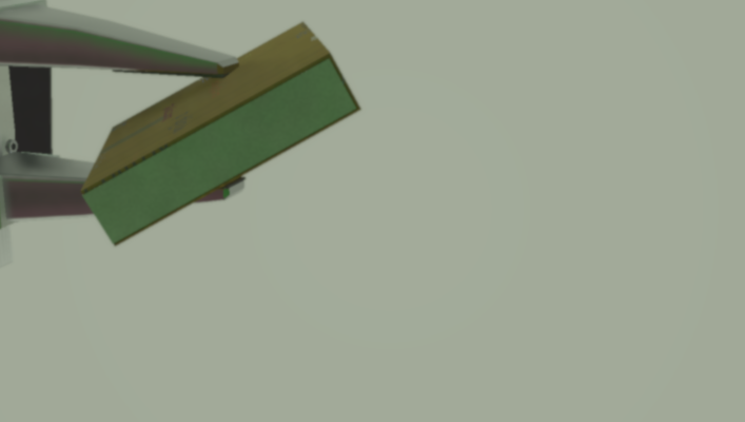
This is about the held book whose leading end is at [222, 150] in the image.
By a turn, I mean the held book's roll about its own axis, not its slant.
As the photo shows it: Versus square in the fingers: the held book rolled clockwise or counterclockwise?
counterclockwise
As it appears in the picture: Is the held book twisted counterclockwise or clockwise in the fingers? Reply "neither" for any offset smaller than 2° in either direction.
counterclockwise
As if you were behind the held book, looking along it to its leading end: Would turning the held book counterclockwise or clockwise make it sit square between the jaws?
counterclockwise
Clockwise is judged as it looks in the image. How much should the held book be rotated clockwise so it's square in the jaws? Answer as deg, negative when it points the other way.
27
